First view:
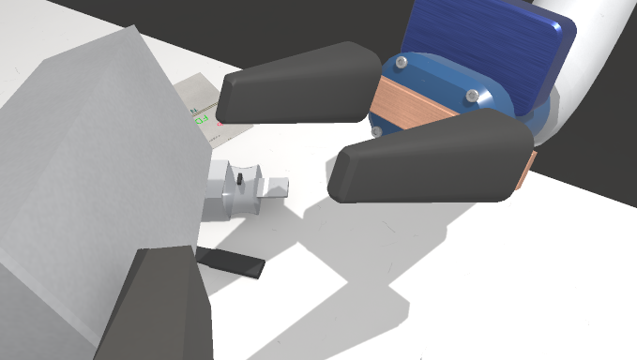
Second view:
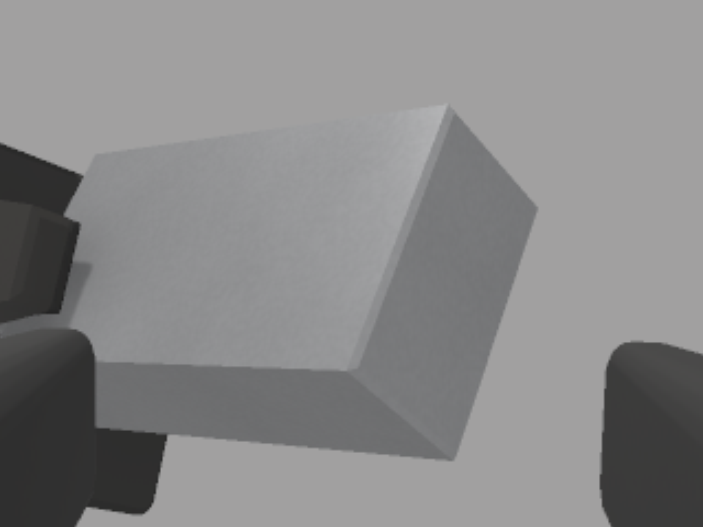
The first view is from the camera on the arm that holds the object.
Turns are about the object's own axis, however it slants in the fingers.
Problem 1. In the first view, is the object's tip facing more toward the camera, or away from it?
away

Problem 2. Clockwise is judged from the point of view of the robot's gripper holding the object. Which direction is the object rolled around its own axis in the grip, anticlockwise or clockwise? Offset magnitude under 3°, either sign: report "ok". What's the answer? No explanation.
anticlockwise

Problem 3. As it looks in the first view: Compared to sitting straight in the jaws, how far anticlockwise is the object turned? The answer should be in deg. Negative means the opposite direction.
16

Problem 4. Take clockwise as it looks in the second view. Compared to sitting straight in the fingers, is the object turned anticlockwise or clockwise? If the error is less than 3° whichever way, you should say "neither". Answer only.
clockwise
